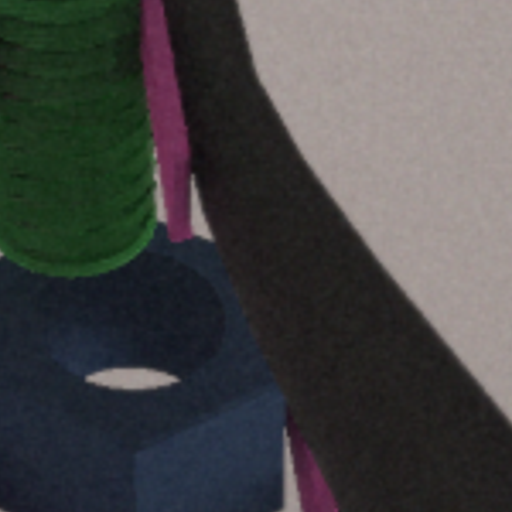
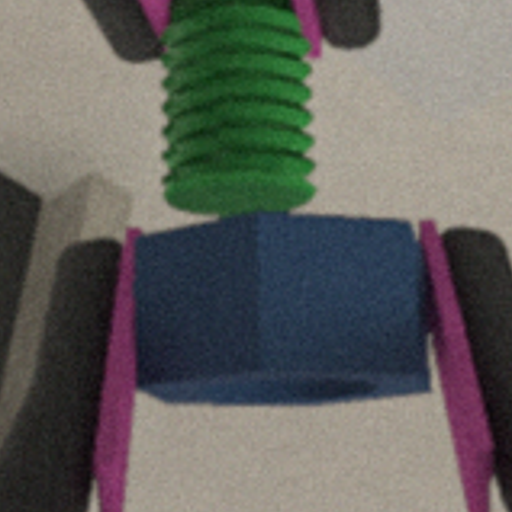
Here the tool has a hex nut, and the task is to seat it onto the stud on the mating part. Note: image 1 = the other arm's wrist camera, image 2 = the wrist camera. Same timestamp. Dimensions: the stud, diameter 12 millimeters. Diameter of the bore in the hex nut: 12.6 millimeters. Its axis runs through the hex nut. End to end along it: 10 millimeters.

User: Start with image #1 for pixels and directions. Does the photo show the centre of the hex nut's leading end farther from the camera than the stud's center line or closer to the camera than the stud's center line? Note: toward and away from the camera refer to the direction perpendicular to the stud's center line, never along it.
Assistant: Closer
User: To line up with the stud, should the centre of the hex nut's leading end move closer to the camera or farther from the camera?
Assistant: Farther
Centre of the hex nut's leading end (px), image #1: (129, 315)
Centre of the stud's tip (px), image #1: (71, 221)
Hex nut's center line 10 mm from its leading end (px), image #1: (133, 436)
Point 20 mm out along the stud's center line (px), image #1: (82, 456)
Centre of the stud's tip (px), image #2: (239, 200)
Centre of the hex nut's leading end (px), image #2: (282, 242)
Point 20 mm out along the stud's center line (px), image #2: (246, 482)
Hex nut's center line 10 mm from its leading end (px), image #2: (287, 387)
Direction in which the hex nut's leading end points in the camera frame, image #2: [-0.02, -0.91, 0.41]
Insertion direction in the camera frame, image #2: [-0.03, -0.91, 0.42]
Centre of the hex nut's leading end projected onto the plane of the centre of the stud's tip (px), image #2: (280, 184)
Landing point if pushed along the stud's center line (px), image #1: (127, 262)
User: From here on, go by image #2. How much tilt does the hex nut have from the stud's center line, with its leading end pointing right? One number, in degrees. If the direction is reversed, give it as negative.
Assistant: +0.2
